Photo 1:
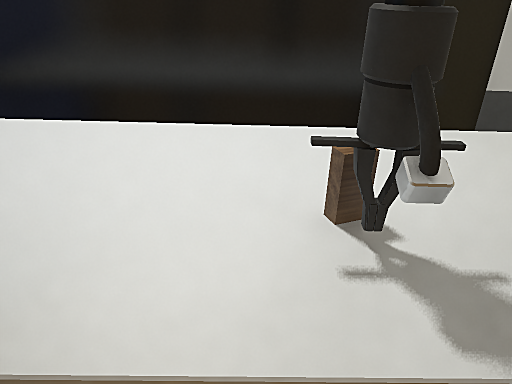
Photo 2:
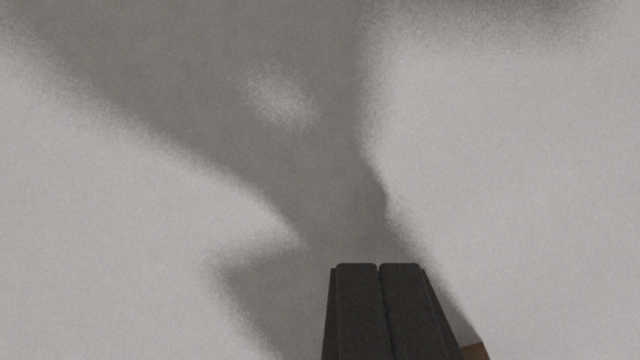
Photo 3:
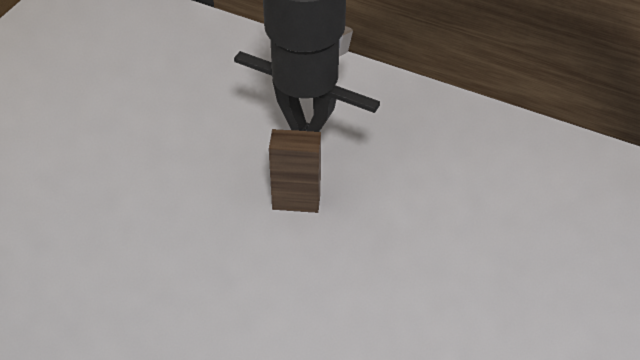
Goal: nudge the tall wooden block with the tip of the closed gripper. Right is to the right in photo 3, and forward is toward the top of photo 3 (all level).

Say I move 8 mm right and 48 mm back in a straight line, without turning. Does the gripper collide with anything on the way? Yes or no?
Yes
